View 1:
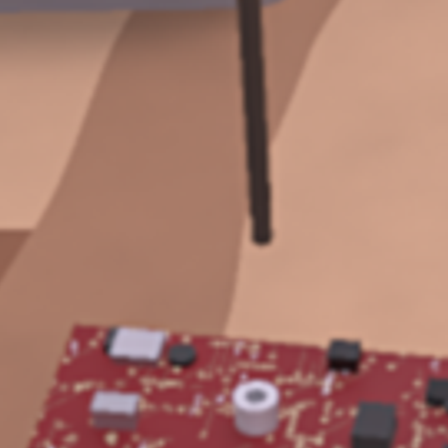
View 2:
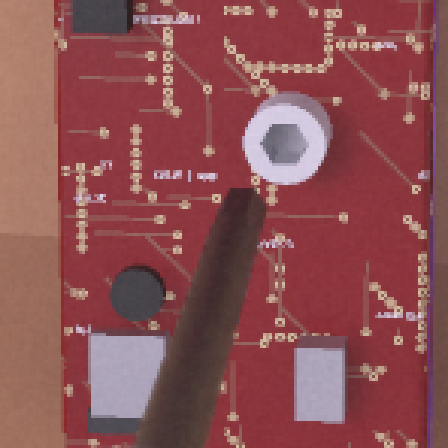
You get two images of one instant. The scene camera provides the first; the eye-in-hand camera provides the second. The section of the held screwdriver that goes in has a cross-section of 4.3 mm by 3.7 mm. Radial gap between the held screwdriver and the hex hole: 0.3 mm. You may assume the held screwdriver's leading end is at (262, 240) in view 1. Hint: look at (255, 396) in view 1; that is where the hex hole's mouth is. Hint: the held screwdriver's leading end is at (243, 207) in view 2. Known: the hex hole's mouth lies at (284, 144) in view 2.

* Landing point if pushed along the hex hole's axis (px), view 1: (273, 400)
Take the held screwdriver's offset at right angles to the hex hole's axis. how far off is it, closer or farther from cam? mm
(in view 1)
closer, 1.7 mm
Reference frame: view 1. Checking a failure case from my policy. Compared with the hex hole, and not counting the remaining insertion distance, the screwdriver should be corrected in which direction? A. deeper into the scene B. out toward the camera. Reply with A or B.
A
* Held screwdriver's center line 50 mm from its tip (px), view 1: (250, 19)
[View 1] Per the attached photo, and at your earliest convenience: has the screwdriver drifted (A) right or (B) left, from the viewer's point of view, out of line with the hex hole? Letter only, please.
A
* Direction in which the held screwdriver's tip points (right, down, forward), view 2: [-0.05, -0.21, 0.98]
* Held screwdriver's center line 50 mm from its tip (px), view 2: (188, 383)
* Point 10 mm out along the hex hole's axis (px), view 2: (272, 168)
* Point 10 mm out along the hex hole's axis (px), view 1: (252, 355)
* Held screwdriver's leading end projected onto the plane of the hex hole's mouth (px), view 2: (293, 111)
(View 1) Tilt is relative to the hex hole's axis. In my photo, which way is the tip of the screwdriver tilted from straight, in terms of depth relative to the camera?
Away from the camera
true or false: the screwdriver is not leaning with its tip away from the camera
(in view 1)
false
